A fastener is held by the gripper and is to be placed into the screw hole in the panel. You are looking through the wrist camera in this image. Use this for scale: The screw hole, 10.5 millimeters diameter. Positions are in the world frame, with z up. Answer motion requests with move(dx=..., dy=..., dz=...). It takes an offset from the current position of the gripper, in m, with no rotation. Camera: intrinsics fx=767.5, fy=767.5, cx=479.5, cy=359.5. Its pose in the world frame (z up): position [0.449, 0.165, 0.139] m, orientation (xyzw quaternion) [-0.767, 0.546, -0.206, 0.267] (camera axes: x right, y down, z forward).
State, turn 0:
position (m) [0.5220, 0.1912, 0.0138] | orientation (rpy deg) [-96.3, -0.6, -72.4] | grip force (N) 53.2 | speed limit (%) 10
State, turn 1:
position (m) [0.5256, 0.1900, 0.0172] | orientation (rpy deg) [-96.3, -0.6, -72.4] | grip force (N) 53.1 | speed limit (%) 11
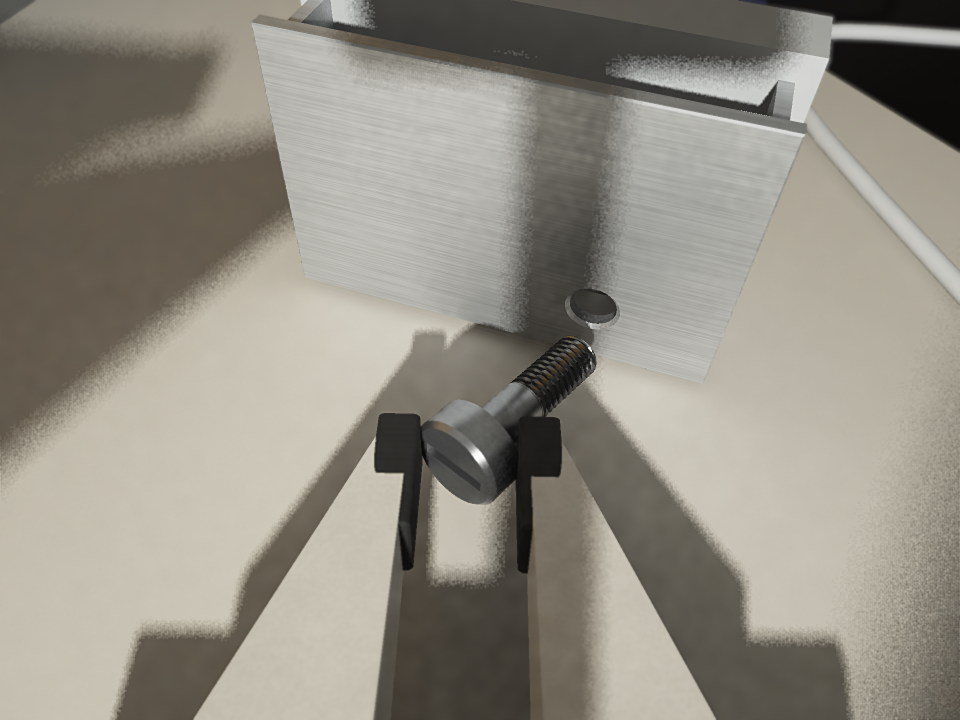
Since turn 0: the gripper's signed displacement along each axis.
[0.0036, -0.0012, 0.0034]

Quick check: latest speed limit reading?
11%
